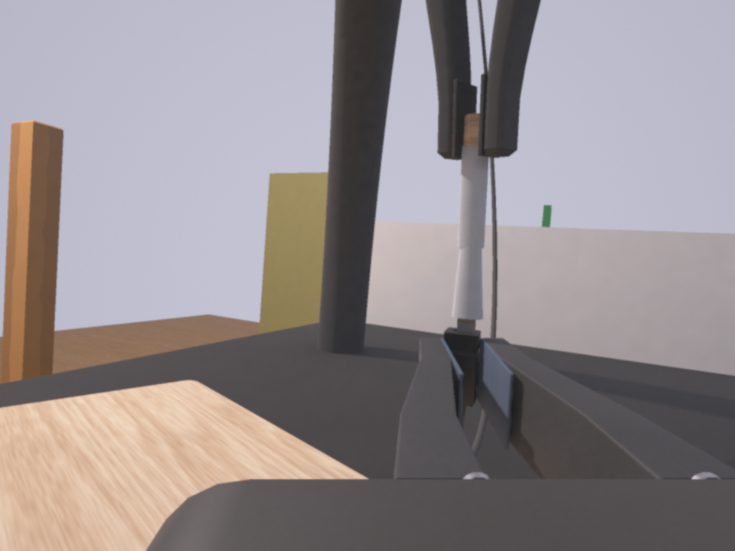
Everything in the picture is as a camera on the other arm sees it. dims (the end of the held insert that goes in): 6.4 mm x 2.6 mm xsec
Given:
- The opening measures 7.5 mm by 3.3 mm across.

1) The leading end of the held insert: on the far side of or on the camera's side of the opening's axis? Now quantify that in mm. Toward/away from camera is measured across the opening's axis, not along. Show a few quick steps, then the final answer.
Tip at x=466, y=331, opening at x=462, y=330
Gap along the axis ≈ 0.1 mm
Pushed straight in, it lands at x=466, y=331
Its miss has a component of 0.6 px towards the camera
Scale that way ≈ 0.65 px/mm
Offset = 0.6 / 0.65 = 0.9 mm
So: camera's side, 0.9 mm
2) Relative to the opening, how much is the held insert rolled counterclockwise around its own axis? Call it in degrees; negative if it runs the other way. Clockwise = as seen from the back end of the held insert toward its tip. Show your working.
Across its tip, its midline runs from x=457, y=330 to x=475, y=332
Matched to the opening, that would run from x=457, y=330 to x=475, y=332
So it's rolled about 0°
So: 0
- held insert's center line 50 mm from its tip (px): x=473, y=187
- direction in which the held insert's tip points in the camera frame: [-0.02, 0.99, 0.12]
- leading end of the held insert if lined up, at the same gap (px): x=462, y=330
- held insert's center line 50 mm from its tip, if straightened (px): x=474, y=187
